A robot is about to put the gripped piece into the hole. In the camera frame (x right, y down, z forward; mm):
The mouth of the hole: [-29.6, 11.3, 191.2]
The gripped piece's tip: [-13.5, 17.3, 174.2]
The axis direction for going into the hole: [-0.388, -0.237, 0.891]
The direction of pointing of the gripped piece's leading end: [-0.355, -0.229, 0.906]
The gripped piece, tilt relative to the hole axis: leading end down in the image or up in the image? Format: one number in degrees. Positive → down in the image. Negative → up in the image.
1

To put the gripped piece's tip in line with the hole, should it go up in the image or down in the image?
up

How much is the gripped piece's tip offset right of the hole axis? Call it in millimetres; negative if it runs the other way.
7.8

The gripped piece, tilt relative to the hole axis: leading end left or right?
right
